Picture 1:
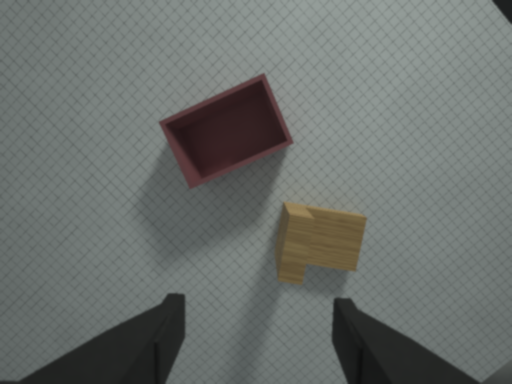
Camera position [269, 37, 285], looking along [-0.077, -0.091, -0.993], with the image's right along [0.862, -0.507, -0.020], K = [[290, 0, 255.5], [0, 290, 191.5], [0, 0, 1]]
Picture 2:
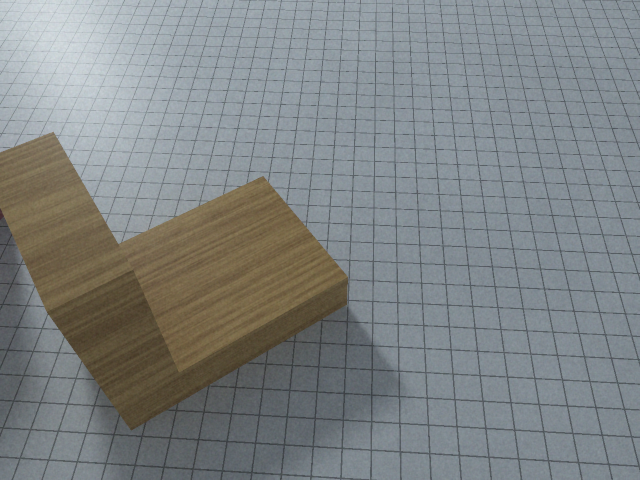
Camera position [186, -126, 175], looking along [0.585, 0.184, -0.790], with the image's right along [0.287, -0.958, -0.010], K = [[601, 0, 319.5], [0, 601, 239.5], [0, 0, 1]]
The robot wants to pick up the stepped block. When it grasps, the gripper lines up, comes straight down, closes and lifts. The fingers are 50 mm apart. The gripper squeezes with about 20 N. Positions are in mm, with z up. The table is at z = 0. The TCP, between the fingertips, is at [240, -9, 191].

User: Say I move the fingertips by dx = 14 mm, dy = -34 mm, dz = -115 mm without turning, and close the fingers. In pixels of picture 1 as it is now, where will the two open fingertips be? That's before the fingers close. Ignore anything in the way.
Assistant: [266, 260] and [333, 262]

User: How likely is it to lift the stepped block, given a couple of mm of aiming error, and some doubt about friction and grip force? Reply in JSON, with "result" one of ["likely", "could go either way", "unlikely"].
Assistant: {"result": "unlikely"}

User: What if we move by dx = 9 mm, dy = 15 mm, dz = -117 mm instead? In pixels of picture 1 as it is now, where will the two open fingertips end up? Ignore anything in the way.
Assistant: [226, 206] and [294, 208]

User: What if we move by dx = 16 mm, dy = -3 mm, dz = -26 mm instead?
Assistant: [236, 270] and [353, 273]

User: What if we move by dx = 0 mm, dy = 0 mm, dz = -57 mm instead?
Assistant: [213, 258] and [306, 260]

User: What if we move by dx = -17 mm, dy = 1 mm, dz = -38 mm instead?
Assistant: [174, 287] and [279, 290]

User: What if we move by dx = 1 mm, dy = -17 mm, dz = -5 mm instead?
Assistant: [215, 345] and [353, 349]

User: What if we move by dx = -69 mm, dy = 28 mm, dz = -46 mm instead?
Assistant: [67, 285] and [164, 288]

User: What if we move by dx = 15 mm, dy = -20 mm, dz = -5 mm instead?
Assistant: [252, 334] and [391, 338]

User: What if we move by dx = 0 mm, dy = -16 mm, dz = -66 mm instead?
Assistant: [230, 276] and [317, 278]
